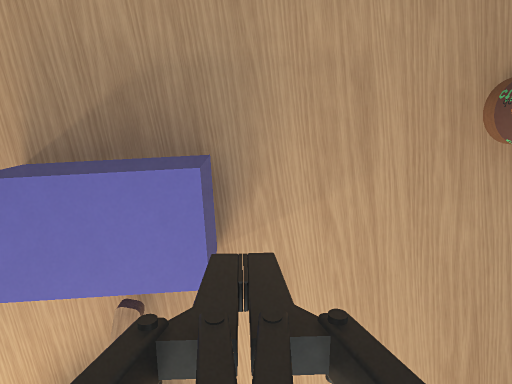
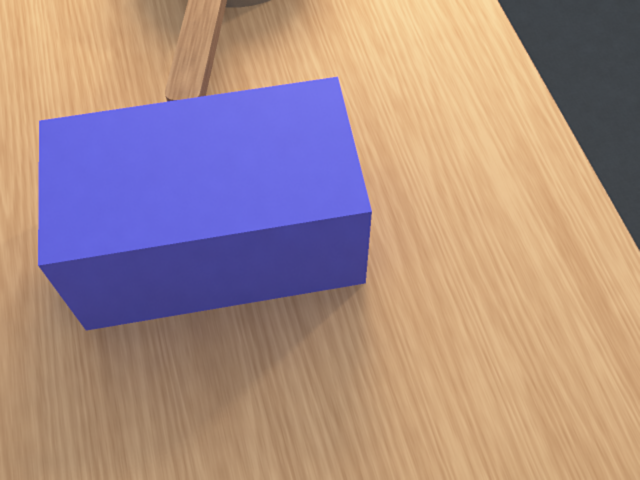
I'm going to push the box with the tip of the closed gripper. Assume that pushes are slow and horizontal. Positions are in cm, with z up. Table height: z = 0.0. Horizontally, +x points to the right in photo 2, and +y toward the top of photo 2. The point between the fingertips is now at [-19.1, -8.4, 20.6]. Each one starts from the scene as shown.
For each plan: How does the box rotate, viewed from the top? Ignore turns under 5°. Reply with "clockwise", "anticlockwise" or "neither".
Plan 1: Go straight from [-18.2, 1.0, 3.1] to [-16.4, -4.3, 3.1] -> anticlockwise
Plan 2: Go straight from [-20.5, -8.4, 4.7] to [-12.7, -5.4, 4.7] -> neither
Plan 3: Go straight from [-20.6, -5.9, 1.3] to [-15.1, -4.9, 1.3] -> neither
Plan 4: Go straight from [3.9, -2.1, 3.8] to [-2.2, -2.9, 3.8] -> neither
